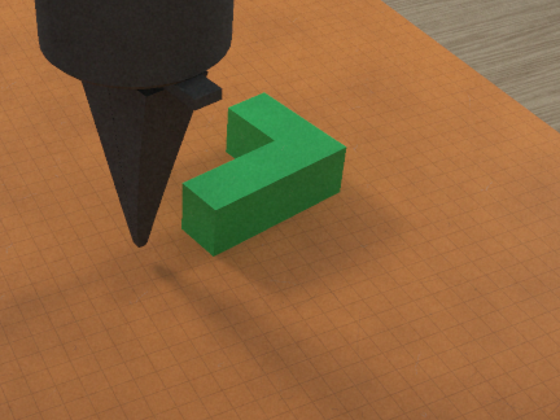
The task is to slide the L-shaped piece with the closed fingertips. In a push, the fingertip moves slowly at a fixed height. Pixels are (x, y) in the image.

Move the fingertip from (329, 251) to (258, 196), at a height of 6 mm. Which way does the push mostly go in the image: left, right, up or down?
left

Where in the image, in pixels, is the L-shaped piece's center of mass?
(265, 171)

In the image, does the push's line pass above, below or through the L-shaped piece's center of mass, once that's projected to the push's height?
Below it

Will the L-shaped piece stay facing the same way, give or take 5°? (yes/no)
no
